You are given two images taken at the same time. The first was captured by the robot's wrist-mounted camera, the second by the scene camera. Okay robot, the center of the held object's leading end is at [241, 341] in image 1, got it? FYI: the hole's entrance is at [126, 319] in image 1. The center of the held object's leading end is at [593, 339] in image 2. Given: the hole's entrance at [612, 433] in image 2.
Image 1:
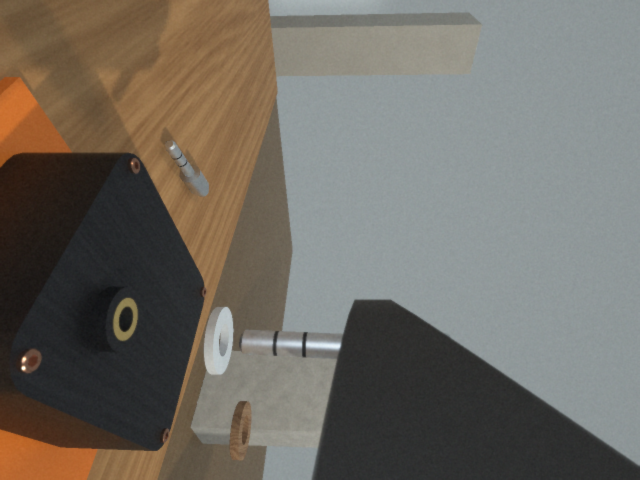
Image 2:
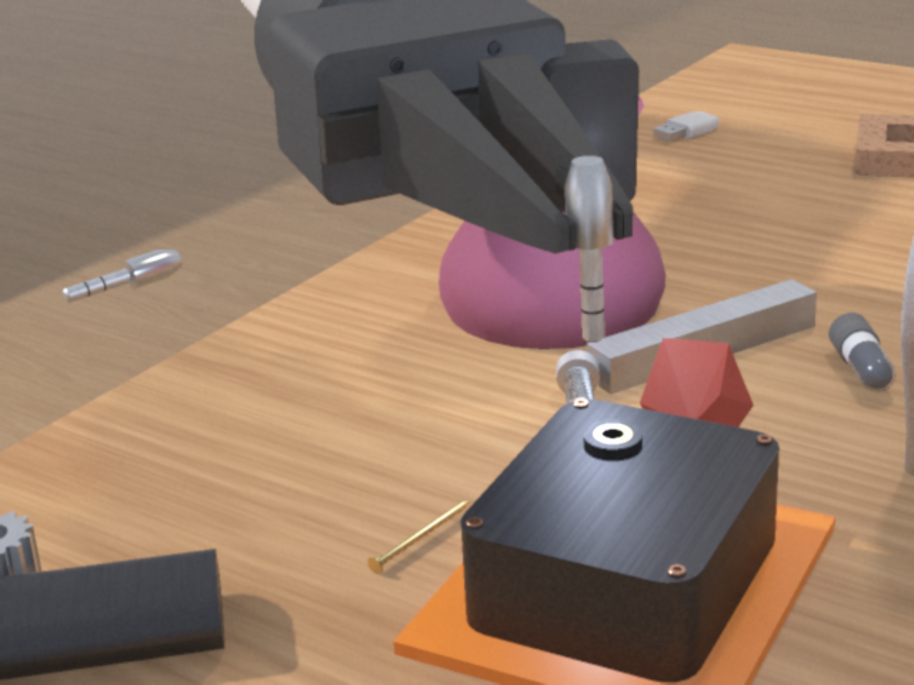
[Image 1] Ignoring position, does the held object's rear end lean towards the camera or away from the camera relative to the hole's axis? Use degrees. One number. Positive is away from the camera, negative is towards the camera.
-2
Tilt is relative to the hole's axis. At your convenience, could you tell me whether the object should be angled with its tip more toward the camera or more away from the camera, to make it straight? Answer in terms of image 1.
Toward
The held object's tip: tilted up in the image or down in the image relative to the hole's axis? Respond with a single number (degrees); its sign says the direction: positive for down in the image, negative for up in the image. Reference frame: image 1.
-1
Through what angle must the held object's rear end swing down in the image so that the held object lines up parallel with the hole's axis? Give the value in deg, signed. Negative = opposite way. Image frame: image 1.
-1
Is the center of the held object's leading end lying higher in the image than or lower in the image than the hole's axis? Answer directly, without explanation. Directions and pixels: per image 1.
lower
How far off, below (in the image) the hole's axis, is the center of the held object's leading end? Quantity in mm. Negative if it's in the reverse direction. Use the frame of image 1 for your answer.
5
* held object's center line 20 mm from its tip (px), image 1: [316, 345]
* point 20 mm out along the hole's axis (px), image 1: [198, 320]
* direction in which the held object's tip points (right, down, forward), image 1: [-1.00, -0.02, 0.08]
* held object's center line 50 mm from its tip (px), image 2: [587, 172]
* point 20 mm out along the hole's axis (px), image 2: [612, 373]
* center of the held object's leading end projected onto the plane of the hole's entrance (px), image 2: [595, 435]
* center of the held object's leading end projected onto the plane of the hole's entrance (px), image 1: [125, 339]
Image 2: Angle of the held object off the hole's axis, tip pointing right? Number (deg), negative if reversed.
1
